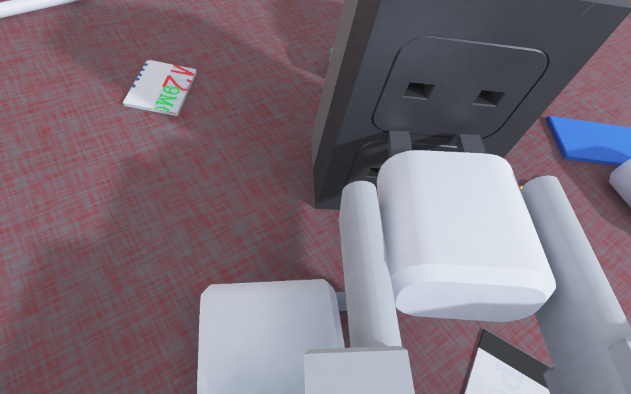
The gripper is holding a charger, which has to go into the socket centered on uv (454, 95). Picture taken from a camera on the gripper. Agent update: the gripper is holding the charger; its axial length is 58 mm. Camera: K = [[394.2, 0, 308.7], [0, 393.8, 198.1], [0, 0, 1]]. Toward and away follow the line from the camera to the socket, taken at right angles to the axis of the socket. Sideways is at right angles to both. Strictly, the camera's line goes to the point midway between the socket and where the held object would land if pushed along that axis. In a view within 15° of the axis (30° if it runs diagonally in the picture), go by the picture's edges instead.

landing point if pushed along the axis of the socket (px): (431,132)
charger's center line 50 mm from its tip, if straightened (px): (475,284)

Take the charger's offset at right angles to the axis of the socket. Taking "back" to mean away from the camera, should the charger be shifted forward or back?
forward
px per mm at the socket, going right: 3.7
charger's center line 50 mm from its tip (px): (461,271)
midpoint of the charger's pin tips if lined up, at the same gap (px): (455,99)
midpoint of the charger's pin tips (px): (432,136)

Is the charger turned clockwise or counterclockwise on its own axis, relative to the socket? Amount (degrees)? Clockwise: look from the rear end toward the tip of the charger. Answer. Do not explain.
counterclockwise, 9.0°
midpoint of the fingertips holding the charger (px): (442,202)

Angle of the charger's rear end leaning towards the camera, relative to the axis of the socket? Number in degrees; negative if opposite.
9.5

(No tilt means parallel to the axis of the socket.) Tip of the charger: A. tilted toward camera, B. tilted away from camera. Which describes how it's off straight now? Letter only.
B
